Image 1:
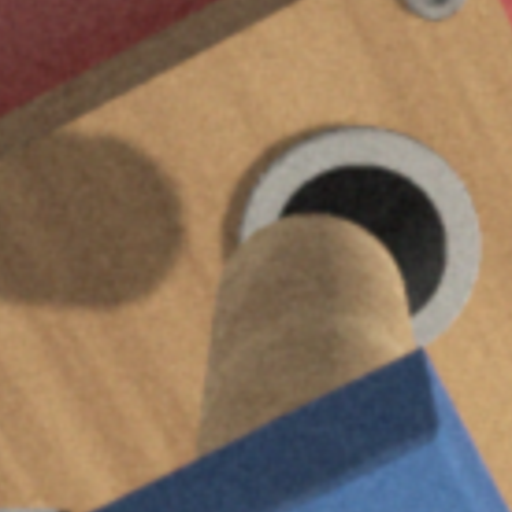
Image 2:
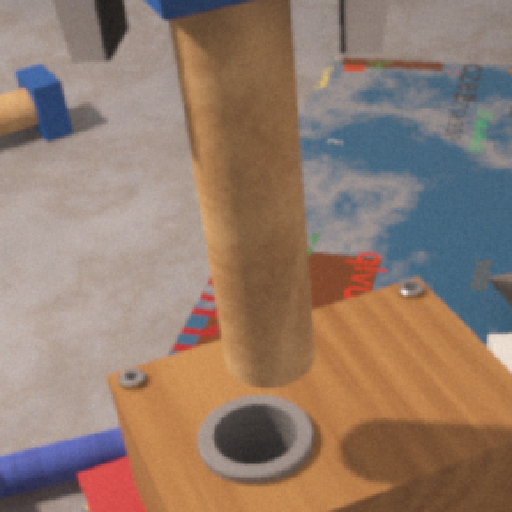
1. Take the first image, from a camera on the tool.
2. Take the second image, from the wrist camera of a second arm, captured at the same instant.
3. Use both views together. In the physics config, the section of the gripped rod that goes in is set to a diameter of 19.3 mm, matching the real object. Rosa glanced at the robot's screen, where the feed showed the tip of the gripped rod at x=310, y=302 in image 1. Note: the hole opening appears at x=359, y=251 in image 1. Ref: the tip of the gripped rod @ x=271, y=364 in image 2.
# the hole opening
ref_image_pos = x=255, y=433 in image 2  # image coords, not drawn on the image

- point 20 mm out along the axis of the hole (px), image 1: x=361, y=299
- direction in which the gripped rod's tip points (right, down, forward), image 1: [-0.02, -0.39, 0.92]

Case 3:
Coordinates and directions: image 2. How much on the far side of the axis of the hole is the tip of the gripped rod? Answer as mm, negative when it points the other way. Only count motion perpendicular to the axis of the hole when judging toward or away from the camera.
-1
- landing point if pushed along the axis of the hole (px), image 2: x=277, y=433
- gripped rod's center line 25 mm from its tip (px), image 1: x=312, y=378

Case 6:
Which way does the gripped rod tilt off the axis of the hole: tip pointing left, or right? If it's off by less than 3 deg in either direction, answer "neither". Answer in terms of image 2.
neither

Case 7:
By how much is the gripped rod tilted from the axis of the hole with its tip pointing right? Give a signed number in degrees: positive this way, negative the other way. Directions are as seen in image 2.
1
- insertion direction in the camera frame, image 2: [0.06, 0.72, 0.70]
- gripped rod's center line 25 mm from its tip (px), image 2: x=259, y=267

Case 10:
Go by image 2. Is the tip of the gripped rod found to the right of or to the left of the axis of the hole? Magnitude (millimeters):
5 mm right
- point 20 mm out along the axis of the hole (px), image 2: x=247, y=368
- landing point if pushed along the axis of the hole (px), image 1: x=312, y=250

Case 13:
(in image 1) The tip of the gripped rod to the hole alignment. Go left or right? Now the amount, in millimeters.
5 mm right
